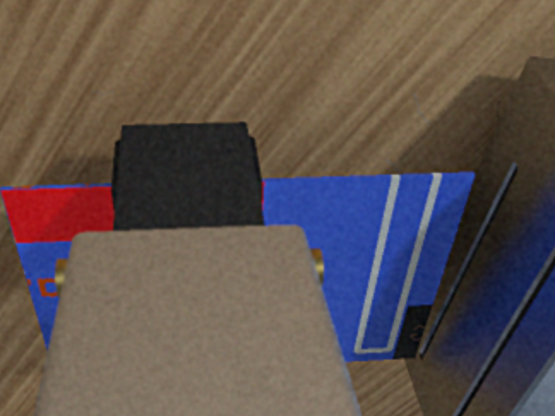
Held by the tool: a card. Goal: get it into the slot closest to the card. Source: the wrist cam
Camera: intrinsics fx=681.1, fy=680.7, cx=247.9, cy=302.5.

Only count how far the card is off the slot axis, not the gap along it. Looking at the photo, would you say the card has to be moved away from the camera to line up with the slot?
Yes
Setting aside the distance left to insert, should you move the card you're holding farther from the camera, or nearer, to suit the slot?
Farther
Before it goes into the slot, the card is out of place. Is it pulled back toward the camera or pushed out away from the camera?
Pulled back
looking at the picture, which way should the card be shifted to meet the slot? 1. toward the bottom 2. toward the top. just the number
2
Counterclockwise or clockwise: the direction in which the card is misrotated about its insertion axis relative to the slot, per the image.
clockwise
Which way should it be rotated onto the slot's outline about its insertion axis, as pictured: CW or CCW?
CCW
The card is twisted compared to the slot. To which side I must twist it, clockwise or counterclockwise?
Counterclockwise
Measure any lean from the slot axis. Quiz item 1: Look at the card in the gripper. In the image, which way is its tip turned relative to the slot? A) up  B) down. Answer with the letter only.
A
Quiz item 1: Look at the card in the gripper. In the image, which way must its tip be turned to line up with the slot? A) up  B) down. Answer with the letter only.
B
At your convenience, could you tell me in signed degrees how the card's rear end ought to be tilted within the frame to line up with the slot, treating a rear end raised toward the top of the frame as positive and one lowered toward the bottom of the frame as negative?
+5°
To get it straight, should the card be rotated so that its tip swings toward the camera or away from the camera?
Away from the camera
